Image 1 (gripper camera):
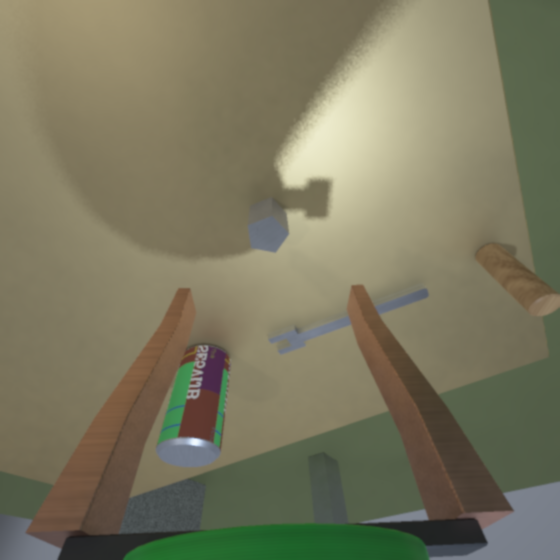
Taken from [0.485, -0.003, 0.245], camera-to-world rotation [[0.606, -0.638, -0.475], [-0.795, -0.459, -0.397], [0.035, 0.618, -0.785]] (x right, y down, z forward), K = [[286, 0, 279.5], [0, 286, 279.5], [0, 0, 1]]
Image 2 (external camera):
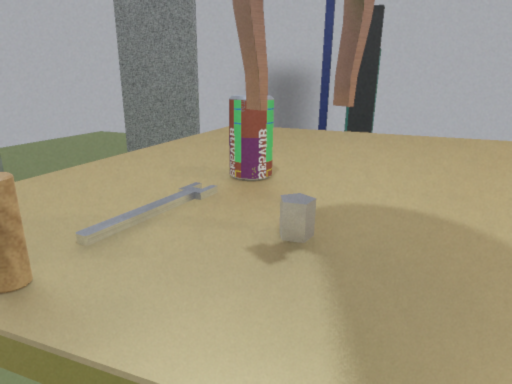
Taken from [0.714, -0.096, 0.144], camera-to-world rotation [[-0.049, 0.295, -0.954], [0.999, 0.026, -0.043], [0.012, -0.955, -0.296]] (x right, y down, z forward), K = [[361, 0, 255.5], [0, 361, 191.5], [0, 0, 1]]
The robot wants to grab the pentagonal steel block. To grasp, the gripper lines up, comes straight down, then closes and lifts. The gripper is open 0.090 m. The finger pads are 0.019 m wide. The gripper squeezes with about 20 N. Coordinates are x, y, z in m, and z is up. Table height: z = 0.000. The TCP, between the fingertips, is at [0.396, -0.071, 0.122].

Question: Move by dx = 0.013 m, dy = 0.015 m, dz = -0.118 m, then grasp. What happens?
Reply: It slips out as the fingers close.

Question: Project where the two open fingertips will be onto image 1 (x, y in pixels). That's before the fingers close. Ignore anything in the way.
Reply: [212, 191] and [316, 190]

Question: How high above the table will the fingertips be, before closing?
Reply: 0.003 m

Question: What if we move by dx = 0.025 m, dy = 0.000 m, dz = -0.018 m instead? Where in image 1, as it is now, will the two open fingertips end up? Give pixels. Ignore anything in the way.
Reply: [219, 253] and [372, 251]

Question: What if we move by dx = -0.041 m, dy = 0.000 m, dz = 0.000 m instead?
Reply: [163, 339] and [303, 336]

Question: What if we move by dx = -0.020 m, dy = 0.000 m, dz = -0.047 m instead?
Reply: [193, 274] and [315, 272]

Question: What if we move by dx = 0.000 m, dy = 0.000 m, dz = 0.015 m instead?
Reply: [187, 319] and [354, 315]
